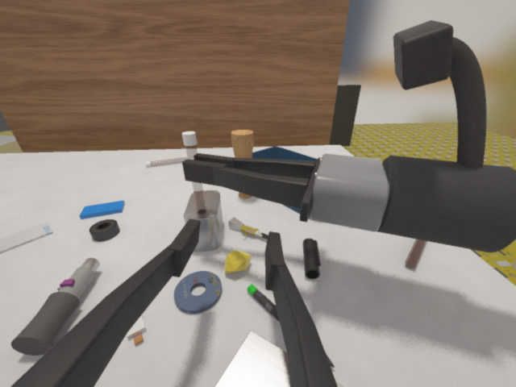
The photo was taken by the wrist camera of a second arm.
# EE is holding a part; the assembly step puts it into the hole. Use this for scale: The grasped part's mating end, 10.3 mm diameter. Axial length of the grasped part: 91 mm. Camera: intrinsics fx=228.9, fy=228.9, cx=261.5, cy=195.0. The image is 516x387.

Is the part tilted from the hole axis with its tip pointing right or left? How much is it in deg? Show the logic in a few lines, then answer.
Tip at (201, 211)
50 mm back along its center line: (195, 171)
If it were straight, that would be at (195, 171)
The difference has a component of 0.3 px left
At about 0.98 px/mm, that's 0.3 / 0.98 = 0.3 mm
Its top leans asin(0.3 / 50) = 0° that way
So: 0°
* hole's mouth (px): (201, 211)
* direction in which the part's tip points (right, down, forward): [0.01, 0.87, 0.49]
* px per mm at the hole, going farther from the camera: 0.5
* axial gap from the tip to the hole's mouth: 1.4 mm
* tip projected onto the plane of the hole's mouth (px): (201, 212)
